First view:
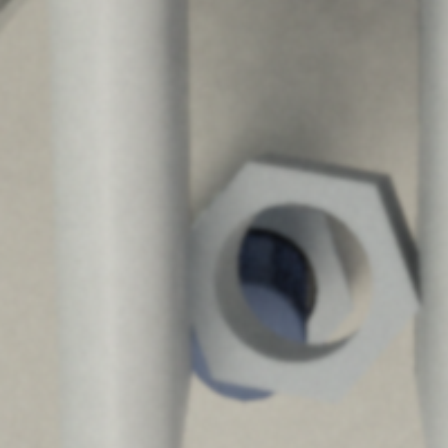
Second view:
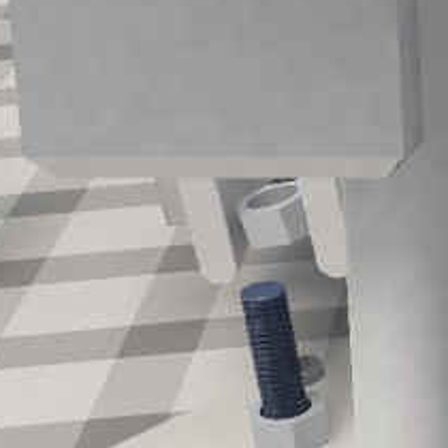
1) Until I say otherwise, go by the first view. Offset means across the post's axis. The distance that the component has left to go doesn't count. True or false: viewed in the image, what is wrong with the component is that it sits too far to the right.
True
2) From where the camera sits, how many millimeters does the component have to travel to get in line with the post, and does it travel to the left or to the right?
3.2 mm, to the left
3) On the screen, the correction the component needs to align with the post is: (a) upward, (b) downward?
(b) downward
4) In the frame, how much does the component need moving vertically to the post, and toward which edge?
4.4 mm, toward the bottom edge
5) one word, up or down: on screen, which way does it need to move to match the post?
down
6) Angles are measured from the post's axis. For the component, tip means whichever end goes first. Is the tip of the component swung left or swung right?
It's swung right.
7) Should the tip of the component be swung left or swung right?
It should be swung left.
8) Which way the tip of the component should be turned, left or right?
It should be turned to the left.
